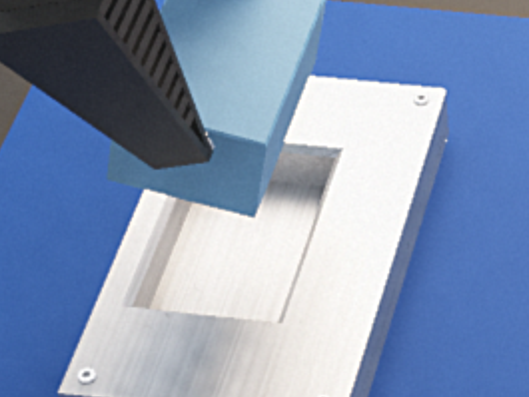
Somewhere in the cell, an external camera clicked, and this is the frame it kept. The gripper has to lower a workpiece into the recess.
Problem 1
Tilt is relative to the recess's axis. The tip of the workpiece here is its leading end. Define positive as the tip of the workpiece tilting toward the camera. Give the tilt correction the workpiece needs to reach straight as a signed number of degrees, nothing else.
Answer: 4

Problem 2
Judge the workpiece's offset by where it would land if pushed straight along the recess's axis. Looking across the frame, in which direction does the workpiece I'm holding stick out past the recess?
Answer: To the left.

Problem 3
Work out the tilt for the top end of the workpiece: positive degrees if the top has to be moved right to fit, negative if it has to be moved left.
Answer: -12°

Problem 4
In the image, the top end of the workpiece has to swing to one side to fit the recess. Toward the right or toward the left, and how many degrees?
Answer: Toward the left, 12°

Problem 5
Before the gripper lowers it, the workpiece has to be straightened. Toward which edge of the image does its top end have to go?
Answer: Left
